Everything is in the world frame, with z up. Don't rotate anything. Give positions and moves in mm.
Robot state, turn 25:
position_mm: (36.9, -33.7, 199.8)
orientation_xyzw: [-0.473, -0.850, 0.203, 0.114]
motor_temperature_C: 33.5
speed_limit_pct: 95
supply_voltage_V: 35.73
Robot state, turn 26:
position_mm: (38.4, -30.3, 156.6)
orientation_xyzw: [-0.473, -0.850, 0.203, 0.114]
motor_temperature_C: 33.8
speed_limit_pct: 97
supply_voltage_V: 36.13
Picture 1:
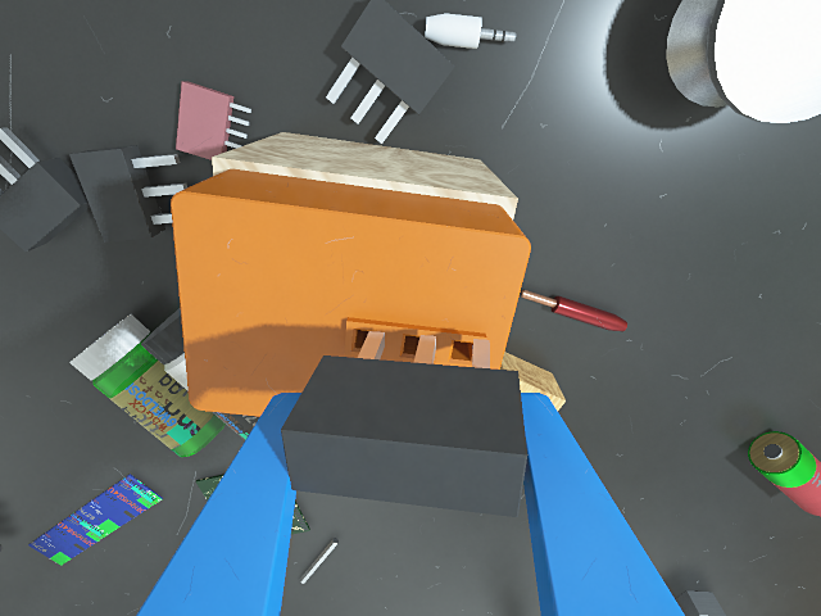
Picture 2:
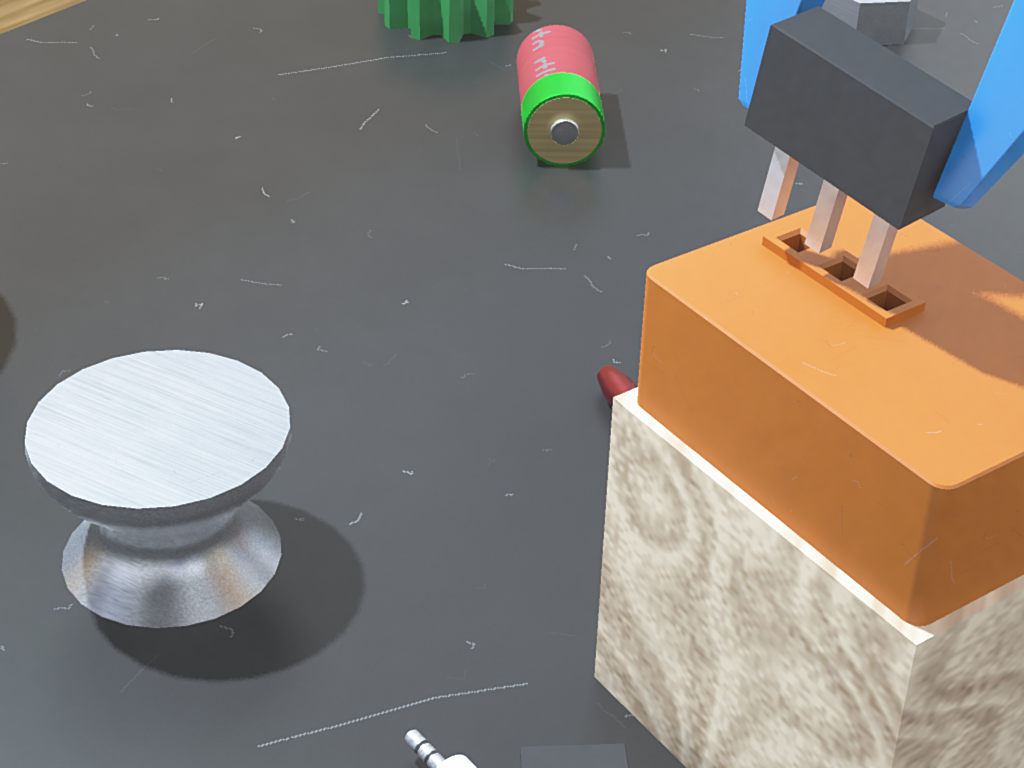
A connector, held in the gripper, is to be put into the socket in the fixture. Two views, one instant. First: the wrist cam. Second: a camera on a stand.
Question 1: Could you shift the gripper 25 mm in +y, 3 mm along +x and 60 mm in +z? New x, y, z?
(41.4, -5.3, 216.6)
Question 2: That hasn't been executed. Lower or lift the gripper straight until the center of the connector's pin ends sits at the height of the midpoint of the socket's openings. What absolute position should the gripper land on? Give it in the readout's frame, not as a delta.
(38.4, -30.3, 151.3)
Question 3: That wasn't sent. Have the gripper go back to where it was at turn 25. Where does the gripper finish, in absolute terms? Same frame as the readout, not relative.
(36.9, -33.7, 199.8)
